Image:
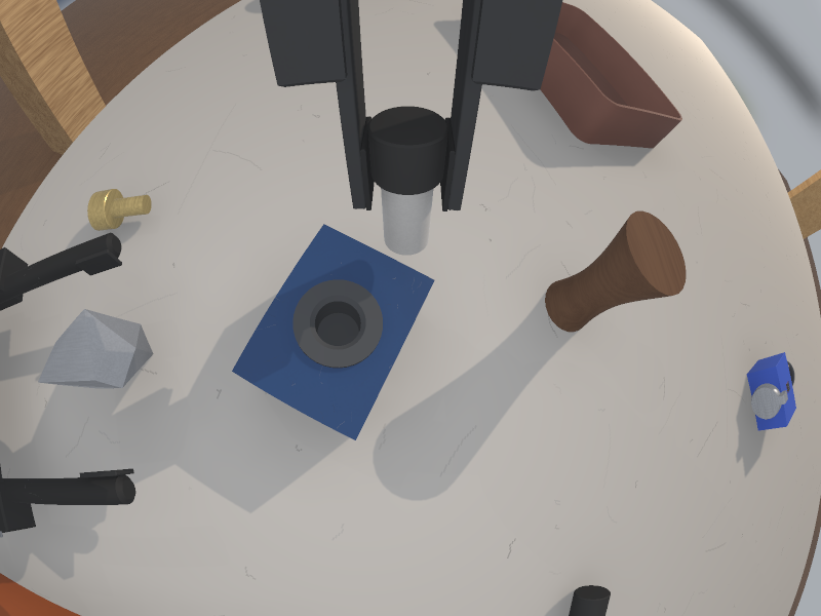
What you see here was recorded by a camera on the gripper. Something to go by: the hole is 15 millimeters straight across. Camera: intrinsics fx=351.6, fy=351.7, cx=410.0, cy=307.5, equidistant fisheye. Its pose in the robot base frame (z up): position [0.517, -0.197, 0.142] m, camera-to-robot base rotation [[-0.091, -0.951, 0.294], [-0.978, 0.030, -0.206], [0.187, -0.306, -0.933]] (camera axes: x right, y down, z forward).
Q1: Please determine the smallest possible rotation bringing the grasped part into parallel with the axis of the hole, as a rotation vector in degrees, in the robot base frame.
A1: [9, -11, 0]
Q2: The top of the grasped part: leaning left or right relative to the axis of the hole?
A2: left
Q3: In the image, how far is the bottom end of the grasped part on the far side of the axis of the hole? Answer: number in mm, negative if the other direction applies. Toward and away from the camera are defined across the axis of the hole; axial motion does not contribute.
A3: 29.5
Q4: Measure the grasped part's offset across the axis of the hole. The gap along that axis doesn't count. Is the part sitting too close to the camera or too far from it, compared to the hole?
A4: Too far
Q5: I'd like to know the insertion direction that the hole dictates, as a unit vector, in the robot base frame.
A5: [0.00, 0.00, -1.00]
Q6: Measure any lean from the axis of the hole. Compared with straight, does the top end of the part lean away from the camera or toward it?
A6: away
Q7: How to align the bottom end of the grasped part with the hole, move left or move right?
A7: left
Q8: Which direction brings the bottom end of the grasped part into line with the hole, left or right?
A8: left
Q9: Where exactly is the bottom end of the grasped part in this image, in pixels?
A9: [406, 237]
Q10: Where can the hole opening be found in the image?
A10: [337, 321]
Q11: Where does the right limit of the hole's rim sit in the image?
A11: [360, 326]
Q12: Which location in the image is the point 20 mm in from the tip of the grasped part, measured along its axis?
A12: [407, 192]
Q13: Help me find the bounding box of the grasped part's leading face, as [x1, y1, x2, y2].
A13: [384, 221, 428, 255]
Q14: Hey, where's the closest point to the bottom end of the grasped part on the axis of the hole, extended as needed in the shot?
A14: [337, 312]
